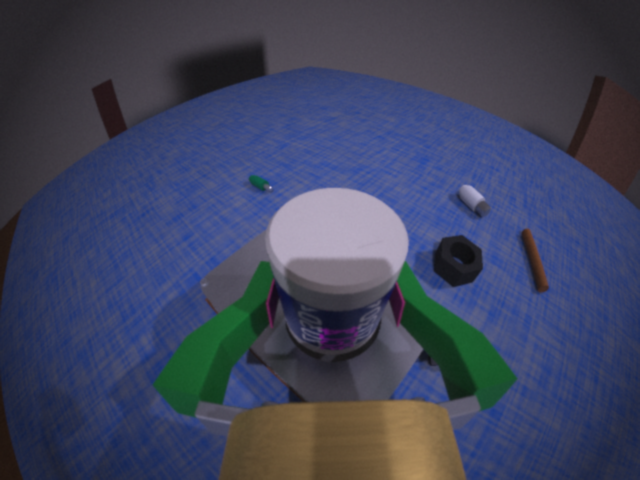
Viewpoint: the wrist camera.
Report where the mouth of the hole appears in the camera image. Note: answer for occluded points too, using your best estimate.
(333, 315)

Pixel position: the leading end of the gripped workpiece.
(332, 311)

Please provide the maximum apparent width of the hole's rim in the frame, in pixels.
97

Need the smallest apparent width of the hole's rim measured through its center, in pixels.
86

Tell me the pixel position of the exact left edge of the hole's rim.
(285, 311)

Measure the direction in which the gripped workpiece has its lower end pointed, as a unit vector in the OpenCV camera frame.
[-0.01, 0.66, 0.75]

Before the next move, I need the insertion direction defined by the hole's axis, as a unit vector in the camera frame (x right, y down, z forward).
[0.00, 0.66, 0.75]

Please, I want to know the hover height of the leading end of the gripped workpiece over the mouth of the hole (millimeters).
1.5

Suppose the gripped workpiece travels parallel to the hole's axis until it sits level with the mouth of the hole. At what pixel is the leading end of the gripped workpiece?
(332, 312)

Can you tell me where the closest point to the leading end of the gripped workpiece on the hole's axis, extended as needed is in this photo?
(333, 314)

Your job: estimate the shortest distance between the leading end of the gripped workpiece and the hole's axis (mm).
1.9
